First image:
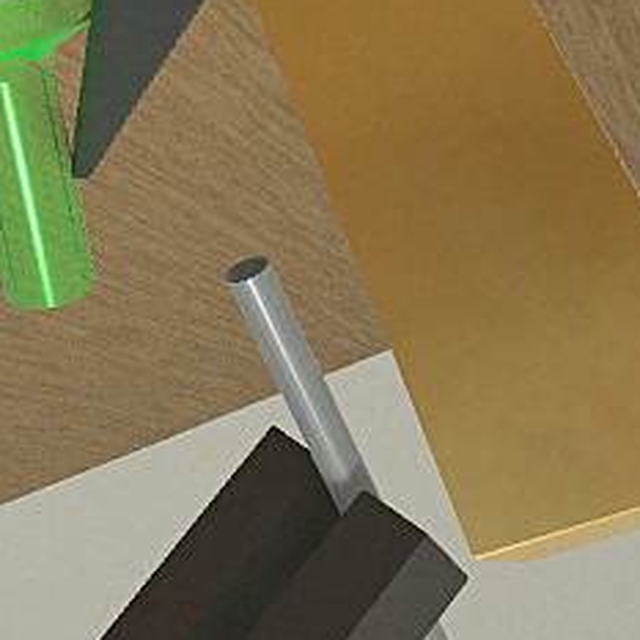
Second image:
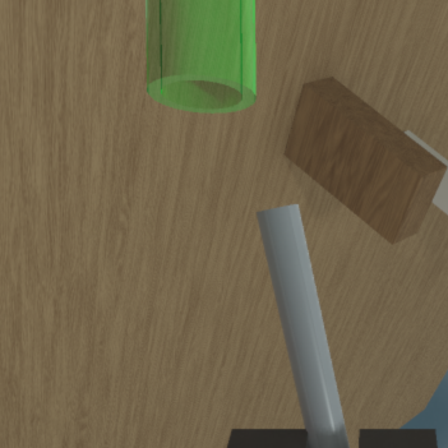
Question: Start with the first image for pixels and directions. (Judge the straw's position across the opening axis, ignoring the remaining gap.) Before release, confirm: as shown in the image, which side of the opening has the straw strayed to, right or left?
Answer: Right
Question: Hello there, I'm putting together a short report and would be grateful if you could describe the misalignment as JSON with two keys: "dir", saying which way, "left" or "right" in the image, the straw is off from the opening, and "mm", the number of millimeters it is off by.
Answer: {"dir": "right", "mm": 27.2}
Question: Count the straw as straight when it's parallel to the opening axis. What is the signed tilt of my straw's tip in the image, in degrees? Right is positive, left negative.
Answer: -16°
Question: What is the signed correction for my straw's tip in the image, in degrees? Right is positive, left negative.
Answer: 16°
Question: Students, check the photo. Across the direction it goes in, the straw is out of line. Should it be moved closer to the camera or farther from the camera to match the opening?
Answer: Closer
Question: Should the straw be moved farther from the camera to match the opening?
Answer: No
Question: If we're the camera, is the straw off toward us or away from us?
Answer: away from us
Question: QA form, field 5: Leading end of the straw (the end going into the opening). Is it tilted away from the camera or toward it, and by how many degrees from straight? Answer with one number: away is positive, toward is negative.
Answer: 4°
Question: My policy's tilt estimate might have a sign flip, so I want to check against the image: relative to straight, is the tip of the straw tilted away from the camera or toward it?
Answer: The tip is tilted away from the camera.
